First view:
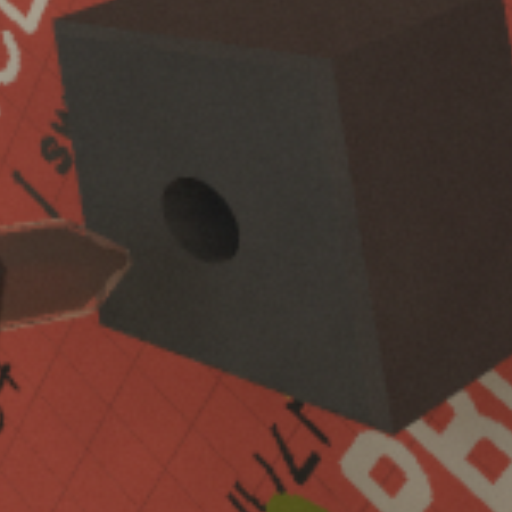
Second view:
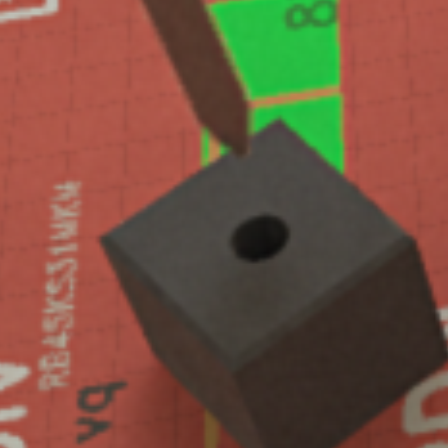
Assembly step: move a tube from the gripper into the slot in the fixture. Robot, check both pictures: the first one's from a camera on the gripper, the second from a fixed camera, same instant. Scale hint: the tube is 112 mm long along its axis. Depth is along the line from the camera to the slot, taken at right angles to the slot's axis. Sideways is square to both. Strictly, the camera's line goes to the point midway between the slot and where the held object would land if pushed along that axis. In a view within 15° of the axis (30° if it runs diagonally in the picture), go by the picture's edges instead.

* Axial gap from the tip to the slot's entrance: 25.0 mm
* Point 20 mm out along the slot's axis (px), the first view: (121, 257)
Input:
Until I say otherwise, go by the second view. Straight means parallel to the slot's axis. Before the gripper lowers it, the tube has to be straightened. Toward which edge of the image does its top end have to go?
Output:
Right
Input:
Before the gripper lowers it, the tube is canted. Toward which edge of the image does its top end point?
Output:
Left
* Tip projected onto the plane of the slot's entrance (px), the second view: (268, 221)
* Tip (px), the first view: (121, 258)
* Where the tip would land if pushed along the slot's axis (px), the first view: (221, 210)
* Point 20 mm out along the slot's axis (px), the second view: (239, 185)
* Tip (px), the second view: (243, 155)
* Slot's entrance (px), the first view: (199, 220)
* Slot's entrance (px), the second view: (259, 238)
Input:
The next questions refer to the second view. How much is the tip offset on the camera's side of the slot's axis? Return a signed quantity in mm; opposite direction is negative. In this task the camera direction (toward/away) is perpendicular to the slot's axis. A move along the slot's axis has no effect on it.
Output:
-4.0
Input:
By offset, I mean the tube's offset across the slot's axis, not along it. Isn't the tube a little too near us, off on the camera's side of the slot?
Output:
No
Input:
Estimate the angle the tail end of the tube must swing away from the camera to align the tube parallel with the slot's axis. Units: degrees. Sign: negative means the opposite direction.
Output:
-11.7
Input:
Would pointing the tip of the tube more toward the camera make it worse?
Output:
Yes
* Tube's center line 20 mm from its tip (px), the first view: (33, 272)
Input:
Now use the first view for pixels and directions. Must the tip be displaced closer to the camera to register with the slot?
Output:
No
